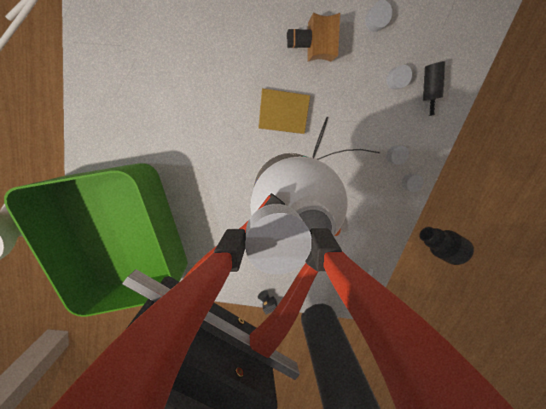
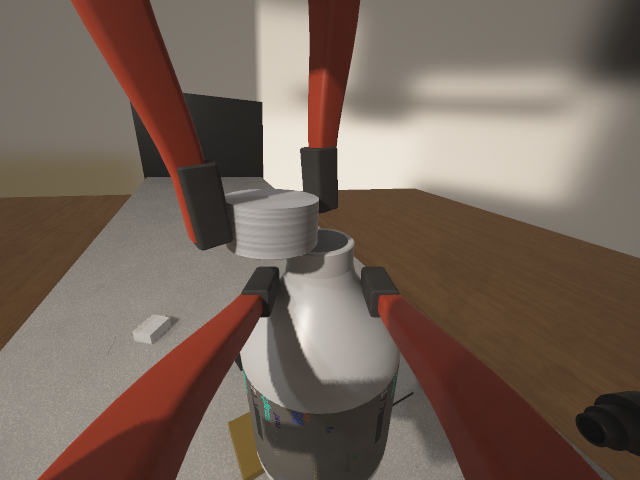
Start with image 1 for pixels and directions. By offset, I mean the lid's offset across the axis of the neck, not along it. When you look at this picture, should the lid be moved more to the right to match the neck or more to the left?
right
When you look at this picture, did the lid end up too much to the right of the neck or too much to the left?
left
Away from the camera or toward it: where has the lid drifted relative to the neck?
Toward it
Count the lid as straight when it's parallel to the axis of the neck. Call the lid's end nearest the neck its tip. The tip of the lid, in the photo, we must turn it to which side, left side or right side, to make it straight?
right
